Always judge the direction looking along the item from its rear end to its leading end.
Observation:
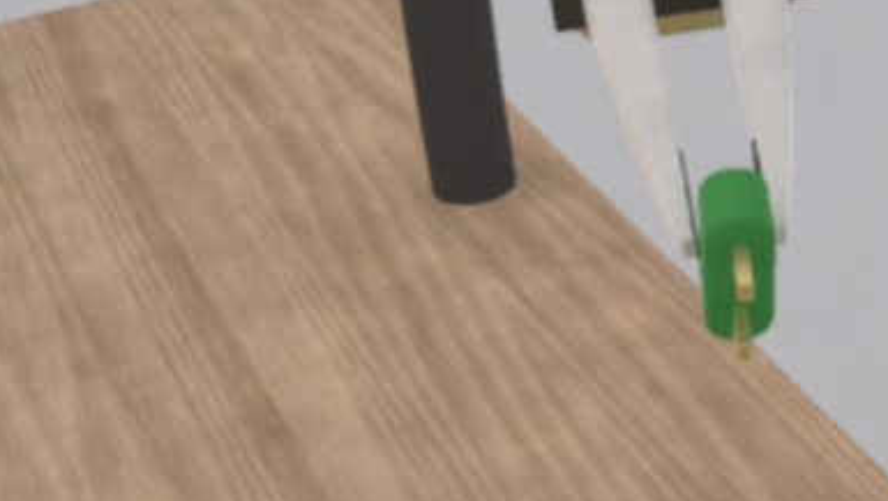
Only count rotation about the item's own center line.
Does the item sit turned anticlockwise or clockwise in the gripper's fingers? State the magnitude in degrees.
5 degrees anticlockwise
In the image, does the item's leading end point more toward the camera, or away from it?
toward
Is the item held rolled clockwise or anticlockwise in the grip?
anticlockwise
